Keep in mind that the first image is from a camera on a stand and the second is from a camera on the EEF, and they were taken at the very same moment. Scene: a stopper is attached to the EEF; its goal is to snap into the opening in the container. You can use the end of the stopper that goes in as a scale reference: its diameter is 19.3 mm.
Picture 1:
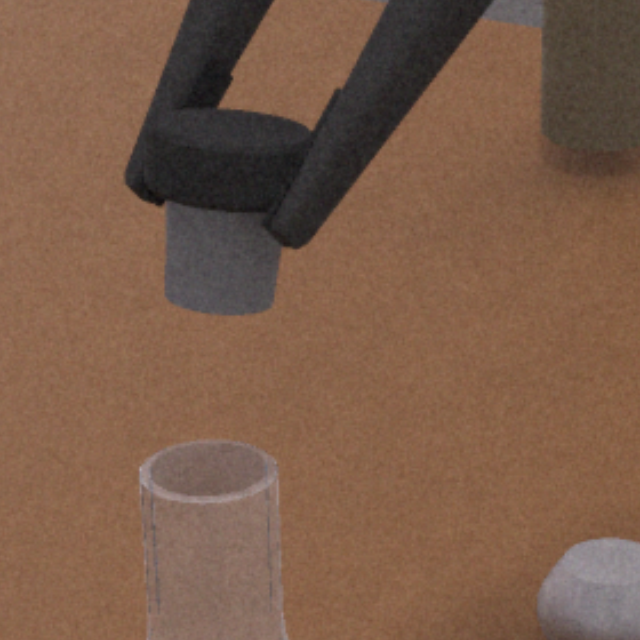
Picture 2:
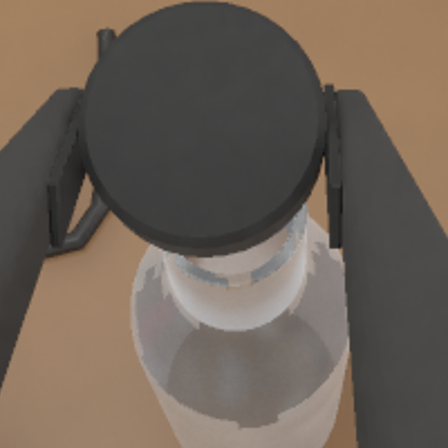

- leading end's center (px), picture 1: [218, 298]
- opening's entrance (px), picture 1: [208, 469]
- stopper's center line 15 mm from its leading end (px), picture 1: [226, 207]
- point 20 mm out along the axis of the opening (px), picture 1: [202, 359]
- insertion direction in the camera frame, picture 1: [0.04, 0.84, 0.53]
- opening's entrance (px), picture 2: [230, 207]
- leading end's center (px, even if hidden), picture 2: [217, 165]
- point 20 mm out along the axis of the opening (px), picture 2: [224, 161]
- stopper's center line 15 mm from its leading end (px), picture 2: [209, 142]
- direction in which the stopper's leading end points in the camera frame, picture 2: [0.02, 0.37, 0.93]
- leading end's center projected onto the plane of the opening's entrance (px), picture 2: [226, 233]
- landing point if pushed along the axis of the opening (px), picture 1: [226, 461]
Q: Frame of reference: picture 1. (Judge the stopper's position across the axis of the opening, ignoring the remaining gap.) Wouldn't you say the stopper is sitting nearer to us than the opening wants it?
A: No
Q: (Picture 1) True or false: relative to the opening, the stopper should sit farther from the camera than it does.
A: False
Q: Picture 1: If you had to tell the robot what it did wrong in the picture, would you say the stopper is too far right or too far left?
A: I'd say it's too far right.
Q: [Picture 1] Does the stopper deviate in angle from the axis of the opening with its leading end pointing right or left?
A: left
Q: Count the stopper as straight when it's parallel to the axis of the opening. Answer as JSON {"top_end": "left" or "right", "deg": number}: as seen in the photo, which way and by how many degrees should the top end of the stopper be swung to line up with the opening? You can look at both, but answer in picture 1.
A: {"top_end": "left", "deg": 7}
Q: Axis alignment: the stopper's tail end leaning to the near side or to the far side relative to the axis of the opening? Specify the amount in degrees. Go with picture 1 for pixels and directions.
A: 7° to the far side
